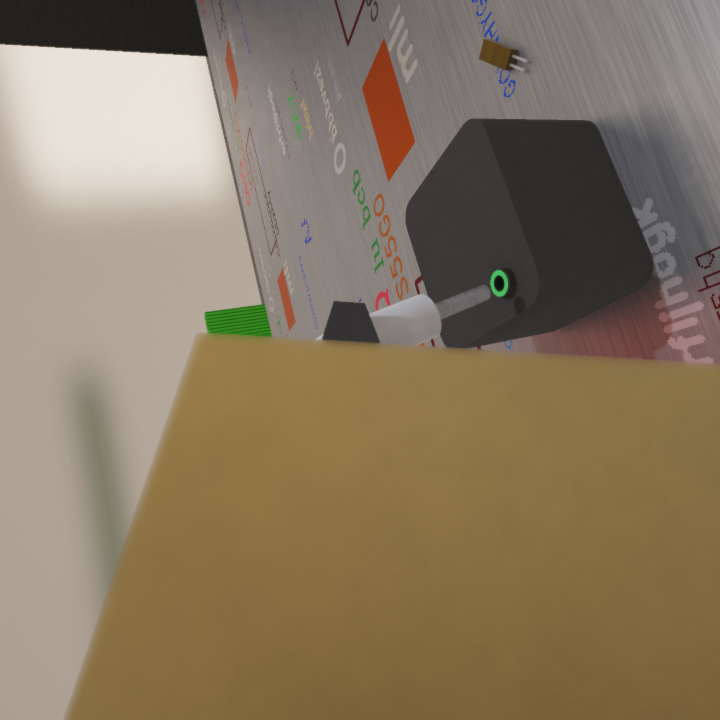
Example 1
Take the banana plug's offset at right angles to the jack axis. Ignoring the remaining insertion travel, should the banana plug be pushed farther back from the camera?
Yes.

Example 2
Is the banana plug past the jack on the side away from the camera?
No

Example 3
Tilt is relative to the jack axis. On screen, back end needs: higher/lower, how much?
Higher, 11.5°

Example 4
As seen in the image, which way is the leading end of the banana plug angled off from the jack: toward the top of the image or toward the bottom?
top

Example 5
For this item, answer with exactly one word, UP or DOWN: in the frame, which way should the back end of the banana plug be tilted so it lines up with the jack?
UP

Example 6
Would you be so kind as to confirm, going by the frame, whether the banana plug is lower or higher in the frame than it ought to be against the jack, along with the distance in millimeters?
Lower, 2 mm
